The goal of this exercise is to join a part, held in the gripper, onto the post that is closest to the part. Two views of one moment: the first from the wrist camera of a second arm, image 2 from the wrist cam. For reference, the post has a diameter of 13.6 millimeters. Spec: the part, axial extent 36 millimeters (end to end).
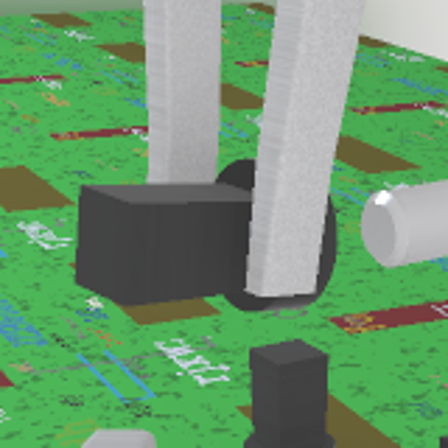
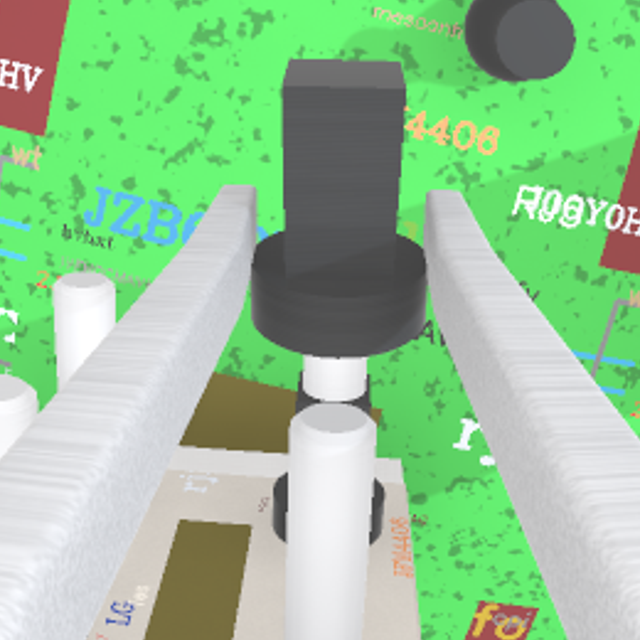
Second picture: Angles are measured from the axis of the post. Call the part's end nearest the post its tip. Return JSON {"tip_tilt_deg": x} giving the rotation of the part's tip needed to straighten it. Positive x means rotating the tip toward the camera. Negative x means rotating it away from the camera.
{"tip_tilt_deg": 6}
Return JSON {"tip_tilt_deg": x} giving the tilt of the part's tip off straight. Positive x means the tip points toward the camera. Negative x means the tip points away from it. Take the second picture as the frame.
{"tip_tilt_deg": -6}
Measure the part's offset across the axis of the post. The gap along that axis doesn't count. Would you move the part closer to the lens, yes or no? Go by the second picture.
No
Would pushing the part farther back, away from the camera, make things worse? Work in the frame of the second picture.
No
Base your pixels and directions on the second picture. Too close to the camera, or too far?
Too close.
